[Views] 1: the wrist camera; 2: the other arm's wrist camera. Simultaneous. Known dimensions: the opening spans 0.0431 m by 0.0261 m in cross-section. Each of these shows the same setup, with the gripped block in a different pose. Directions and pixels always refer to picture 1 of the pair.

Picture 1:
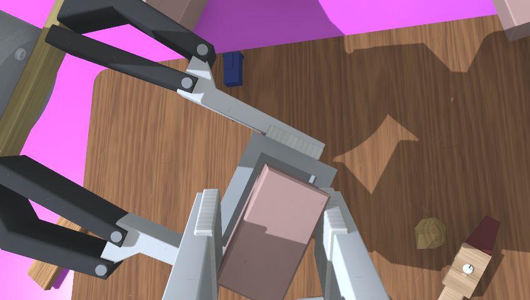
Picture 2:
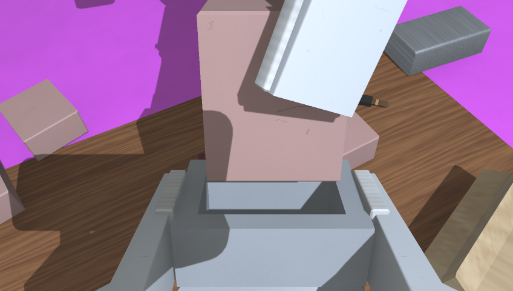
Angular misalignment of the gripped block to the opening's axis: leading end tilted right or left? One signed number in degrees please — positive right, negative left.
0

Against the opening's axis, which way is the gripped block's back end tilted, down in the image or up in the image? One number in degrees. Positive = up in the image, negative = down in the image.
0

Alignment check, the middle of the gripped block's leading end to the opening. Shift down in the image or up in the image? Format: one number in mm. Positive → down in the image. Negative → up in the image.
-0.4

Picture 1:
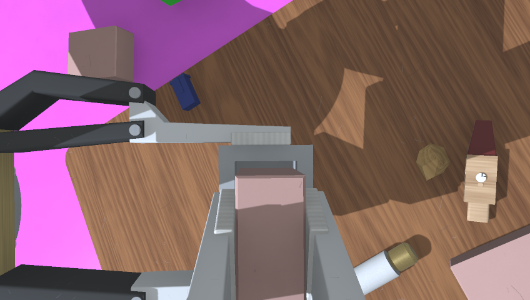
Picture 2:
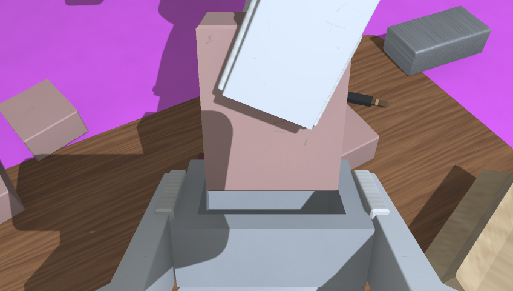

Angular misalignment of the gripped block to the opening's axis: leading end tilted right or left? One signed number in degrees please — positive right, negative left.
0

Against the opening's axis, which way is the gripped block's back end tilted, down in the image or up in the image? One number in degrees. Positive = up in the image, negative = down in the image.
0

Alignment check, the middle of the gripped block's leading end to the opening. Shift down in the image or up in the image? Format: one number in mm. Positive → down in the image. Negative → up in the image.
0.0
